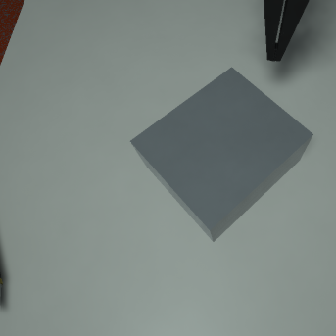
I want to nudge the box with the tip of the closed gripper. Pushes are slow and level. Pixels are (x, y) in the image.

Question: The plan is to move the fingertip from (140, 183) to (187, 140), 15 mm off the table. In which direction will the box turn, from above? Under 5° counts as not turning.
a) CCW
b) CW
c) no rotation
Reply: b
